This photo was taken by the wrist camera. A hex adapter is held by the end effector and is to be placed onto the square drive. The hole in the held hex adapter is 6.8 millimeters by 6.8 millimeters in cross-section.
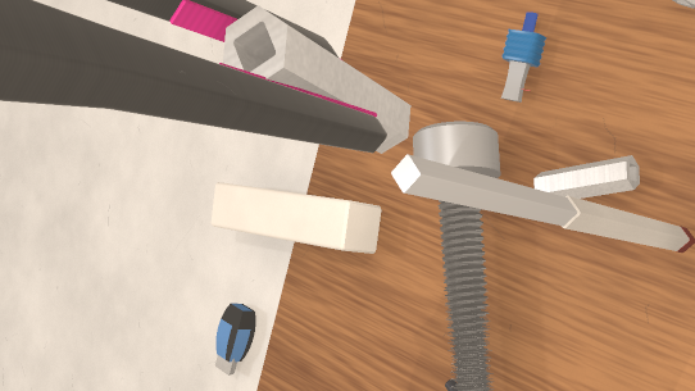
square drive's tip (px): (405, 173)
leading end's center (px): (384, 122)
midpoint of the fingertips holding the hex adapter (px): (352, 95)
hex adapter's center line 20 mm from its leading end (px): (334, 93)
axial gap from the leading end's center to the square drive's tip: 3.8 mm
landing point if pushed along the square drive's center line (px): (396, 125)
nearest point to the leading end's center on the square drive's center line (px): (394, 170)
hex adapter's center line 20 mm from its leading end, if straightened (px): (315, 100)
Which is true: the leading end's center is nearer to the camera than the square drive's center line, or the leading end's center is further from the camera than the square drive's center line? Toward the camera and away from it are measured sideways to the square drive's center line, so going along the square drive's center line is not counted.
further
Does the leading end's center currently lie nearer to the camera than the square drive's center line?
no
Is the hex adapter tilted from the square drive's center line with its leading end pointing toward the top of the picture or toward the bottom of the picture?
down
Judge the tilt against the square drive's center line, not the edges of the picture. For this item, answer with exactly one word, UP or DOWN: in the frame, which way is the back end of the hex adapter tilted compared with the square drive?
UP
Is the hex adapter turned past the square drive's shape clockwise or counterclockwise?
clockwise
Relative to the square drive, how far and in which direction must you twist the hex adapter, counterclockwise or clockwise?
Twist it 11° counterclockwise.
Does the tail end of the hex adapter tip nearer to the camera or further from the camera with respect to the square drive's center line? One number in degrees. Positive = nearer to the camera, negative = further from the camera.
12
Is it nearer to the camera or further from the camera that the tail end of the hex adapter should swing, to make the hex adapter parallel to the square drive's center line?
further
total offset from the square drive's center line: 11.3 mm
